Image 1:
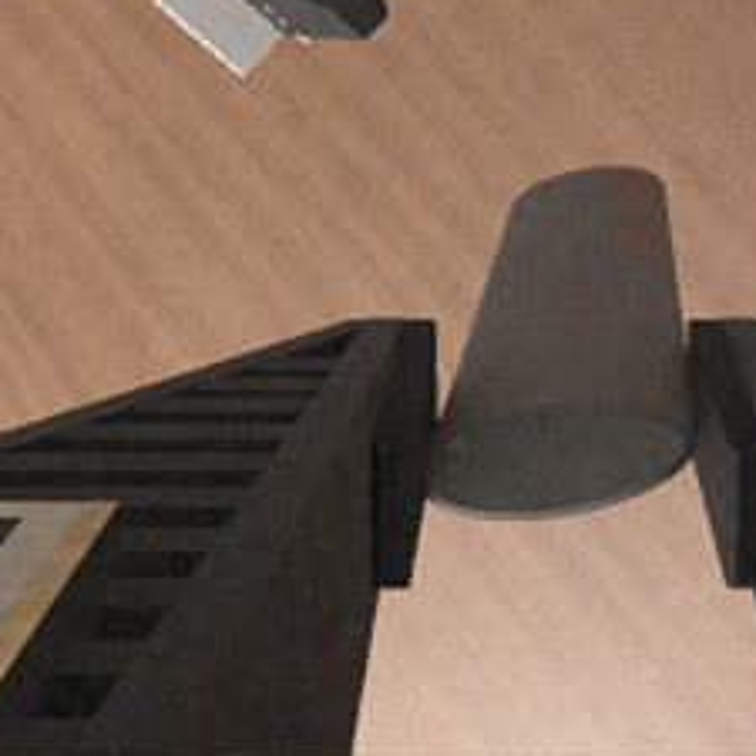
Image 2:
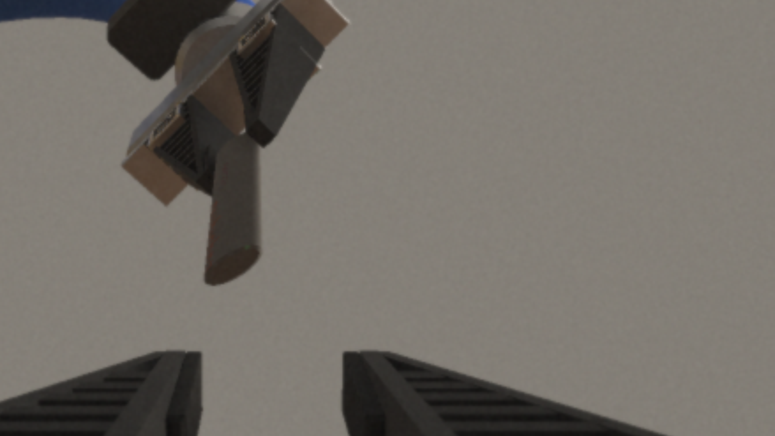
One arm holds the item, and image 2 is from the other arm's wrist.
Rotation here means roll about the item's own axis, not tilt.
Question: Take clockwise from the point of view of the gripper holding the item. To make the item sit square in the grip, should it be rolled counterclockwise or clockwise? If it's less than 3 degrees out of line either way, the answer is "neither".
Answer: clockwise
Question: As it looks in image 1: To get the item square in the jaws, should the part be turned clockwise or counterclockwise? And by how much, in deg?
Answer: 11 degrees clockwise
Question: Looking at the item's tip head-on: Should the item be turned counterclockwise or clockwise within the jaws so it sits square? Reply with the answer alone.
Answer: counterclockwise
